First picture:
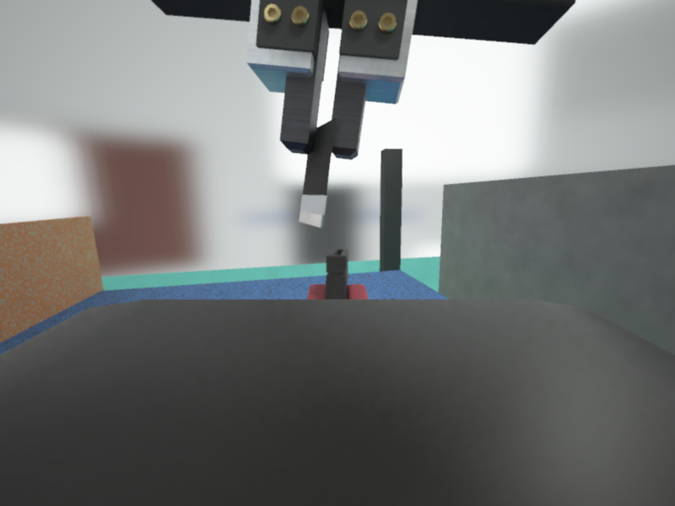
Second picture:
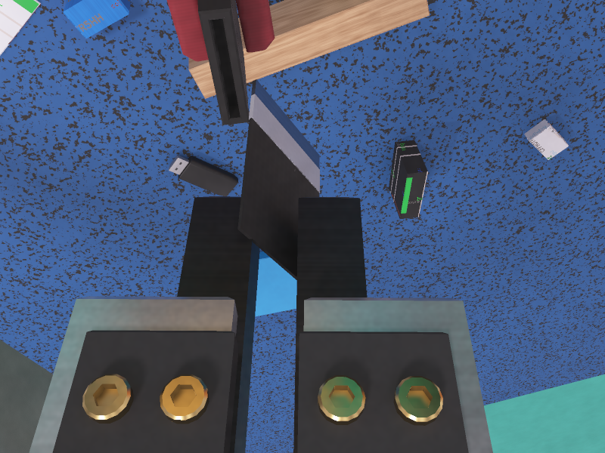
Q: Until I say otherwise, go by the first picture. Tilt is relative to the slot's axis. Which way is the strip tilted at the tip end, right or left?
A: Left
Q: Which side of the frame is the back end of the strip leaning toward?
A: Right
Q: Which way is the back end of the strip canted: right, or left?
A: It's canted right.
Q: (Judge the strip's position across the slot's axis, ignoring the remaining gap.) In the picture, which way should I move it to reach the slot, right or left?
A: right
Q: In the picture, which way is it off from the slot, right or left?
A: left
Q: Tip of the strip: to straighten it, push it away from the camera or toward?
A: Toward
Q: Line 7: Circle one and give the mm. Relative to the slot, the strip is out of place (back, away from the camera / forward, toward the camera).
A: Back, away from the camera, 6.2 mm
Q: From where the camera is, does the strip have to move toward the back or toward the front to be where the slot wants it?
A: front
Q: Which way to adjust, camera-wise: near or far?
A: Near.
